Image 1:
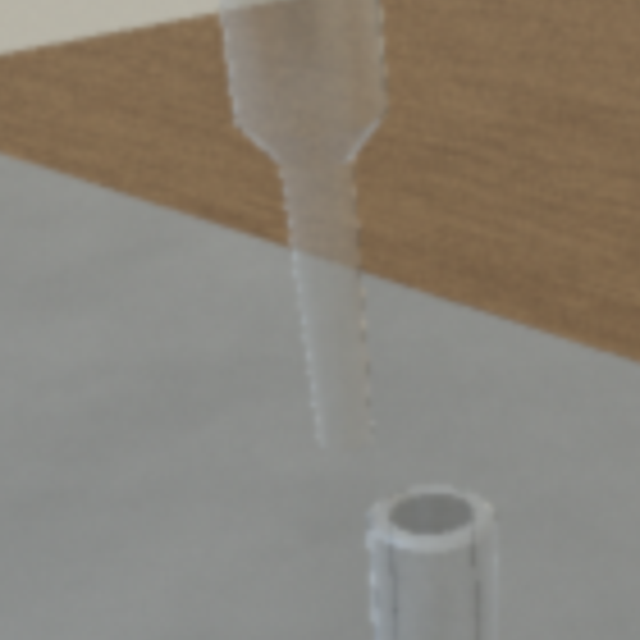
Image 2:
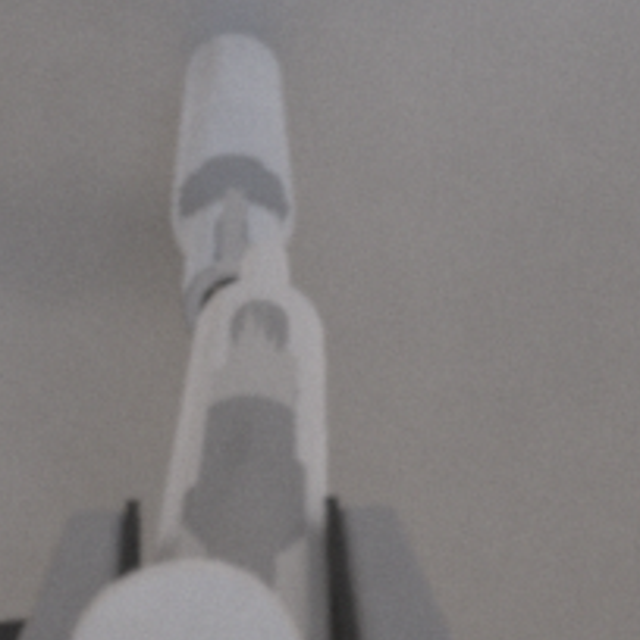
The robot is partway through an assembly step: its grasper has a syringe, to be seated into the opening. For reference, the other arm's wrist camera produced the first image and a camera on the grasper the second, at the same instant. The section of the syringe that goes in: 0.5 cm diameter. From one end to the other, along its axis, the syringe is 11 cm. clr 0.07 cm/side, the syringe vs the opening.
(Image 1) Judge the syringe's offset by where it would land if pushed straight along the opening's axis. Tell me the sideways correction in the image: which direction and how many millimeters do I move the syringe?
Right, 6.0 mm
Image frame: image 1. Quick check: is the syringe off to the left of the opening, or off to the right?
It's off to the left.
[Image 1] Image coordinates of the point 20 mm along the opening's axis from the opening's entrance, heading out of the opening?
[421, 255]
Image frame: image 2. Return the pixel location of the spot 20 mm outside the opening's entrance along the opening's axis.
[232, 382]
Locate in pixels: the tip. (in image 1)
[345, 439]
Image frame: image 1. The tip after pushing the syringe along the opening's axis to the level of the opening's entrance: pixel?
[349, 497]
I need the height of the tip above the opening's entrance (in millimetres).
4.9
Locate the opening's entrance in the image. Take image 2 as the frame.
[232, 310]
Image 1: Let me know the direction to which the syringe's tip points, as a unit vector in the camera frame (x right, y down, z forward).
[0.07, 0.88, 0.46]
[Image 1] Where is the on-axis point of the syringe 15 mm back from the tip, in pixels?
[325, 248]
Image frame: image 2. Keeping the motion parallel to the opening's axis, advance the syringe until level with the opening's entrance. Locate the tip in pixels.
[264, 246]
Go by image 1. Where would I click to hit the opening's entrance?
[431, 513]
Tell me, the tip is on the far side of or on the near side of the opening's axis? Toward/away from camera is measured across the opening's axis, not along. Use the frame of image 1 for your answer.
far side
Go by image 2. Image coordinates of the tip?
[265, 261]
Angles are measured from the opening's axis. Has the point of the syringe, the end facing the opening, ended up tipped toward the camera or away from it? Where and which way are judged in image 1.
Away from it
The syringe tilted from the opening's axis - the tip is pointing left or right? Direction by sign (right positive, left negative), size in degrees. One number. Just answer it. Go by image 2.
2
